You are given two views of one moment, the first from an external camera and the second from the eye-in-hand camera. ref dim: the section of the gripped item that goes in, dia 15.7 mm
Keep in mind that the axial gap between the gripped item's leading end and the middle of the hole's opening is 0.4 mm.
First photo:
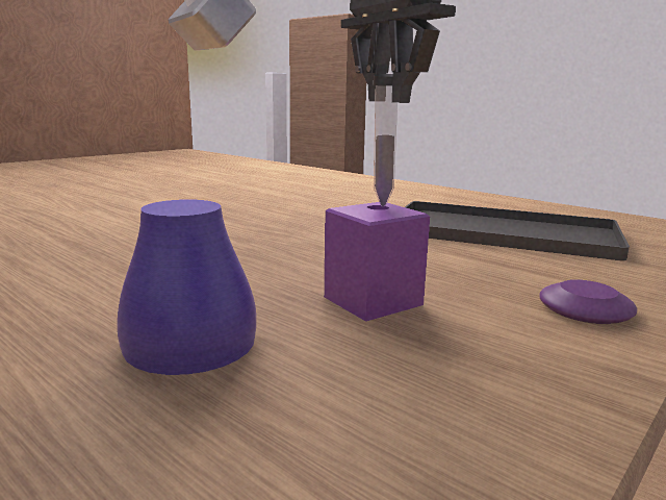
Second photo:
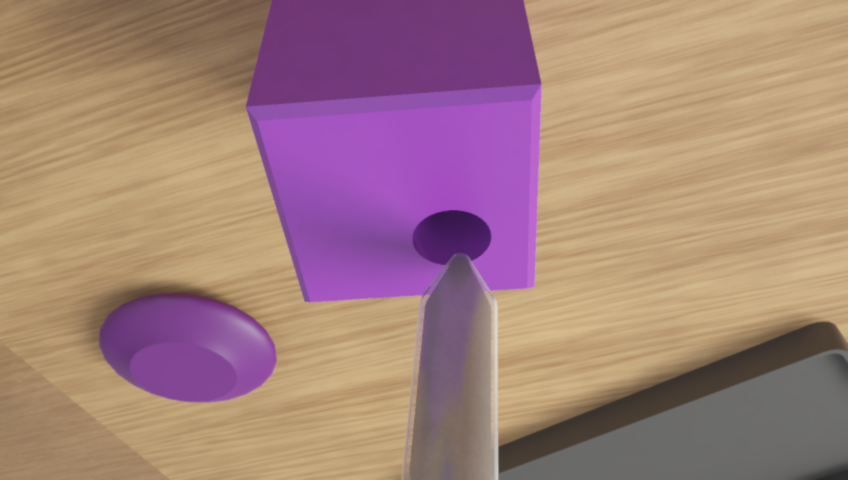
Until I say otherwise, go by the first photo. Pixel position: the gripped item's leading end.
(383, 205)

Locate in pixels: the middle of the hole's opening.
(378, 207)

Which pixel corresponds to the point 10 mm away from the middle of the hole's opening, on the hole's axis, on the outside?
(378, 194)

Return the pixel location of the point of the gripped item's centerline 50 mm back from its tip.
(385, 139)

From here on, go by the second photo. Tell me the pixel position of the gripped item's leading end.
(460, 259)

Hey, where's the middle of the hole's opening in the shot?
(451, 238)

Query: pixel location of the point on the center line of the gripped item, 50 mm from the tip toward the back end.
(450, 463)

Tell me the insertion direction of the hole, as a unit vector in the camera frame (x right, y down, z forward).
[-0.02, -0.72, 0.70]

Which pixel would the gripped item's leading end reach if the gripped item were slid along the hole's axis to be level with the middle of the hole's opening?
(460, 258)

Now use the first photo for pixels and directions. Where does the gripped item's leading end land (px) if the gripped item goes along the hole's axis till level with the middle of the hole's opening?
(383, 206)

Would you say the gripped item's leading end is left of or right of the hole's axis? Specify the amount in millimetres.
right, 3.9 mm

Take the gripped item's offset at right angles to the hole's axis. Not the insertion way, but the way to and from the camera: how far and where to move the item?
5.2 mm closer to the camera

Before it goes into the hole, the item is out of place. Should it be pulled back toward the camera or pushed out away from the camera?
Pulled back

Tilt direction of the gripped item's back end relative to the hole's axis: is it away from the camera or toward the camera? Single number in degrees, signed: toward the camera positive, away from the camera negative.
7

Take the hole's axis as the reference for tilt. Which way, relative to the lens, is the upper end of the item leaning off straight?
Toward the lens

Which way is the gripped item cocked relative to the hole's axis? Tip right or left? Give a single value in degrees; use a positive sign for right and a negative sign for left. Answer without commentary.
1

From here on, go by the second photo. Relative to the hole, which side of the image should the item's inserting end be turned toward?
Left
